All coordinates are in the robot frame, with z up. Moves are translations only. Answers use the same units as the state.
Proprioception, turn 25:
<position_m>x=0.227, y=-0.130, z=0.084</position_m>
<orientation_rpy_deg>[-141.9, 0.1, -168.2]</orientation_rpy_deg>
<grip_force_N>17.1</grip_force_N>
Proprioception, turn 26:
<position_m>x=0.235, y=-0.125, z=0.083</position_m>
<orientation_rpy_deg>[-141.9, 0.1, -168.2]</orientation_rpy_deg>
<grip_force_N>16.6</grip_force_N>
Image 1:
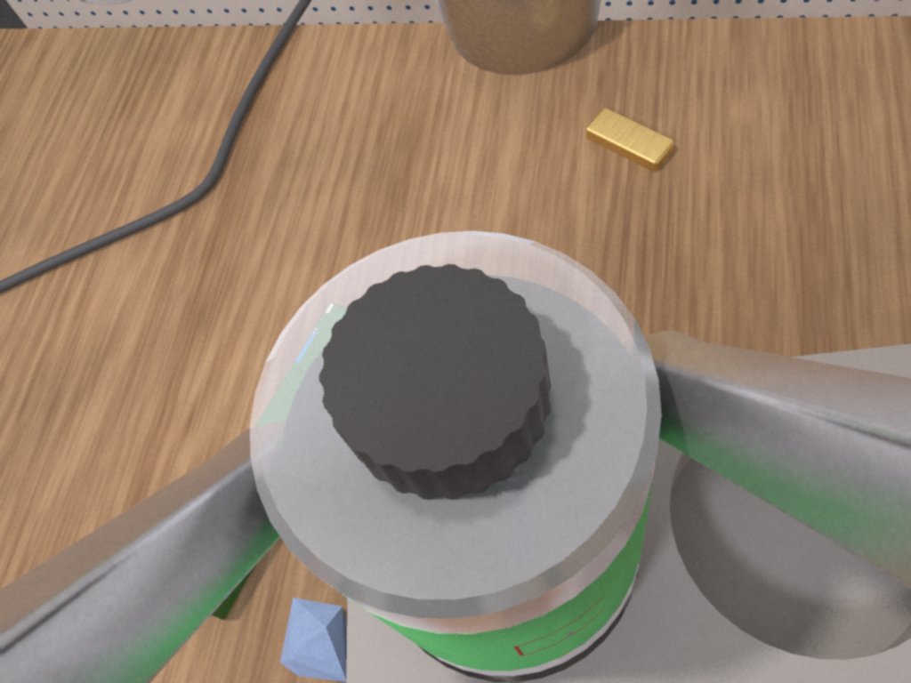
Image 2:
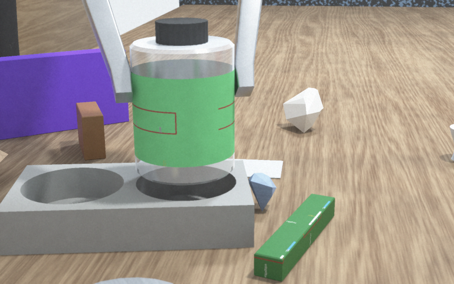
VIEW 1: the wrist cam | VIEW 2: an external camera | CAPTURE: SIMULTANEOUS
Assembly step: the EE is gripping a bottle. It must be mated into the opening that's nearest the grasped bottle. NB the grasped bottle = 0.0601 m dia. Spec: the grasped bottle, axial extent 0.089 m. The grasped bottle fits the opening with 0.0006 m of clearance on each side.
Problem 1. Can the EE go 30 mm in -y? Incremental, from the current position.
x=0.000, y=-0.030, z=0.000
